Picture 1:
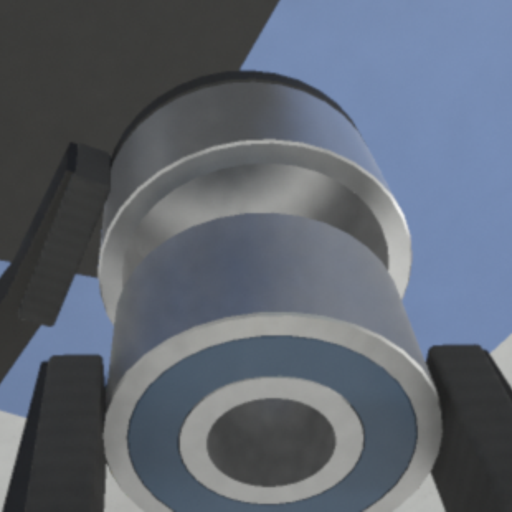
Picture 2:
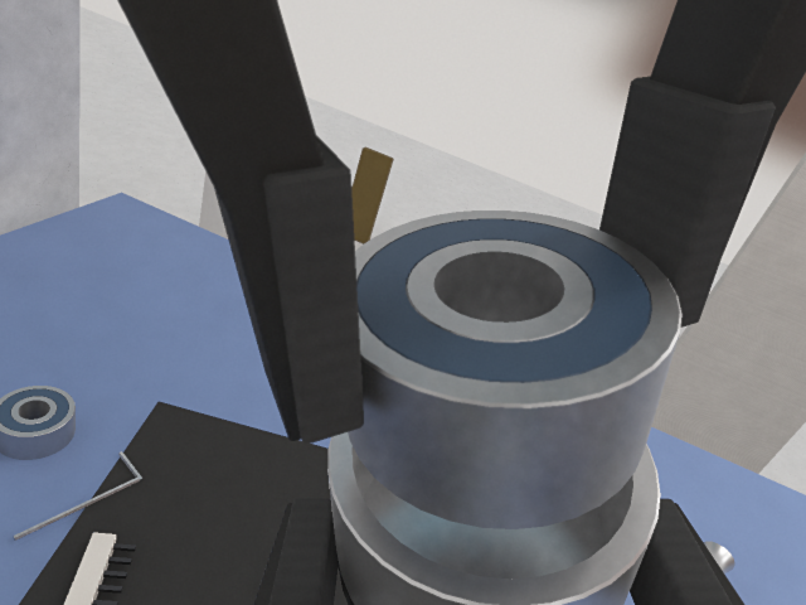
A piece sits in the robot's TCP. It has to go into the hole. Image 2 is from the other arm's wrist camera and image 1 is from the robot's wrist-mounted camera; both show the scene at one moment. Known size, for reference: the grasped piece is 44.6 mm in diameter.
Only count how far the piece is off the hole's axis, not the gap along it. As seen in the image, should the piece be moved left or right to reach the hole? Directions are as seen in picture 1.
Right

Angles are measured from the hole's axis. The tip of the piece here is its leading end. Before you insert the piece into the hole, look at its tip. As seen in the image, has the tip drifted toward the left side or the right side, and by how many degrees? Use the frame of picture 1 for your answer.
The right side, 2 degrees

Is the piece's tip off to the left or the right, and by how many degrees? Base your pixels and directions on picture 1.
The right, 2°

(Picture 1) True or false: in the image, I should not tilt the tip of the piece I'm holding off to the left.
False
